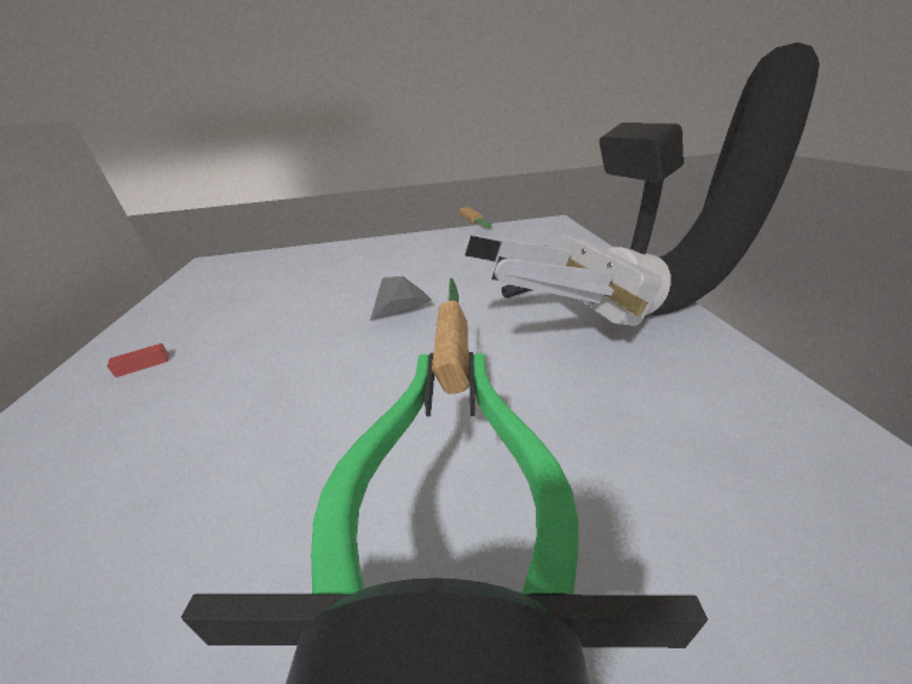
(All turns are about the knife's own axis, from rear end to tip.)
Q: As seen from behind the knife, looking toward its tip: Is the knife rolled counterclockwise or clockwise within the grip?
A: counterclockwise
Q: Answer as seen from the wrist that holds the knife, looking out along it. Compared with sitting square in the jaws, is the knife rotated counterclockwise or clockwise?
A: counterclockwise
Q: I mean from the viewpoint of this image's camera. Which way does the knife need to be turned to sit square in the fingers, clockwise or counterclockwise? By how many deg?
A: clockwise, 21.4°
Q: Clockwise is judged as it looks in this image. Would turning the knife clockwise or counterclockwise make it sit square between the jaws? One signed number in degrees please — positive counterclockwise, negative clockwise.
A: -21.4
